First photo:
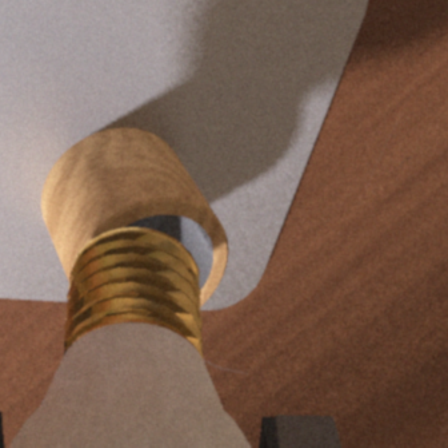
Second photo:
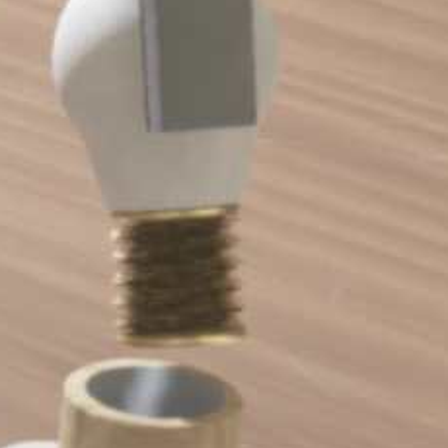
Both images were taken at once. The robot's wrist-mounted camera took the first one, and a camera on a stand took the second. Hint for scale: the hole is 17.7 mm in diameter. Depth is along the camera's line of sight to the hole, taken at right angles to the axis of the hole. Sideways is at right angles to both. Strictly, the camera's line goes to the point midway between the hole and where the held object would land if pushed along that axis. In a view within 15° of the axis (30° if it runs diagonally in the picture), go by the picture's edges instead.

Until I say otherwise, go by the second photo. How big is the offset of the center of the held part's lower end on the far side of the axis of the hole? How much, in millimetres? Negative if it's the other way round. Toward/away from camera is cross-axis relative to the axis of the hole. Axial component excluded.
5
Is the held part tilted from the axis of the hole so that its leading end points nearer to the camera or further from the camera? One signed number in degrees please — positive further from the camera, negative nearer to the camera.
-16
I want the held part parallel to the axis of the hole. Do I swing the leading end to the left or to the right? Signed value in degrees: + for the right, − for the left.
-10
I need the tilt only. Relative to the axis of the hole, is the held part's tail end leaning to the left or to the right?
Left
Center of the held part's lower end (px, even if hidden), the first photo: (134,273)
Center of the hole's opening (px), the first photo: (153,269)
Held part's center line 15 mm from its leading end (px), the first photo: (132,362)
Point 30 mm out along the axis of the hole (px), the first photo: (236,427)
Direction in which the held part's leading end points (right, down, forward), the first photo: [0.01, -0.51, 0.86]
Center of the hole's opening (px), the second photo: (154,392)
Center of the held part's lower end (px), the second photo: (182,341)
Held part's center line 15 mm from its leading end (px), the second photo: (175,221)
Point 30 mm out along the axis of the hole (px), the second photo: (181,163)
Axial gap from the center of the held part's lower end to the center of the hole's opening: 5 mm
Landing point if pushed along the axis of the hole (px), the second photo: (177,379)
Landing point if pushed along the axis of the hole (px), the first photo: (123,250)
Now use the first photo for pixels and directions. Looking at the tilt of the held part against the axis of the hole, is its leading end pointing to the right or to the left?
Right
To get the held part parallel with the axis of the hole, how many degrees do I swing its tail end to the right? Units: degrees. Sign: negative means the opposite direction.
19
